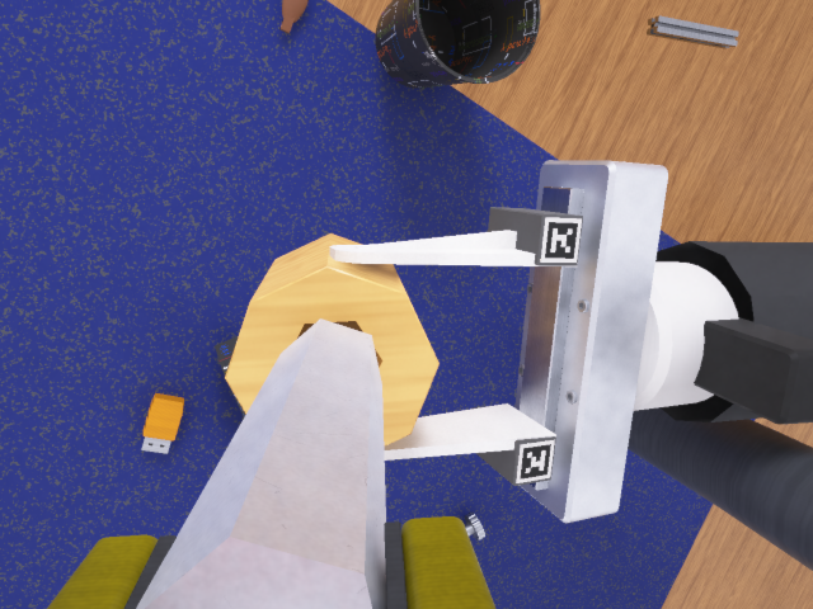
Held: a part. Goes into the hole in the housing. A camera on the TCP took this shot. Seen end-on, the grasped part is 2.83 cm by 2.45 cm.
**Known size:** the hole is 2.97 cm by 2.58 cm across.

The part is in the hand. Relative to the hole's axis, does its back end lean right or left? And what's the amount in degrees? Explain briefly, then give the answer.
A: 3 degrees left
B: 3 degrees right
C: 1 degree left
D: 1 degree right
Tip at [332, 369]
50 mm back along its center line: [313, 448]
If it were straight, that would be at [328, 460]
The difference has a component of 16.1 px left
At about 5.38 px/mm, that's 16.1 / 5.38 = 3.0 mm
Its back end leans asin(3.0 / 50) = 3° that way, so its tip points right
Answer: A

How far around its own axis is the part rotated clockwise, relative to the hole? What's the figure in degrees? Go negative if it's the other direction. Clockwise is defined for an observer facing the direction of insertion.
+21

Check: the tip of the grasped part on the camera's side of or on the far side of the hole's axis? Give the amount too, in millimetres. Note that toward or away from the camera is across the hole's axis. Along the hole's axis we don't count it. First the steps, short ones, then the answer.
Tip at [332, 369], hole at [332, 363]
Gap along the axis ≈ 17.7 mm
Pushed straight in, it lands at [332, 348]
Its miss has a component of 15.4 px towards the camera
Scale that way ≈ 3.21 px/mm
Offset = 15.4 / 3.21 = 4.8 mm
Answer: Camera's side, 4.8 mm
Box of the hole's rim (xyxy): [284, 321, 380, 405]
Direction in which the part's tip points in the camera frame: [-0.05, -0.19, 0.98]
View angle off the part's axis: 18 degrees
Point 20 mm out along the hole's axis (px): [332, 389]
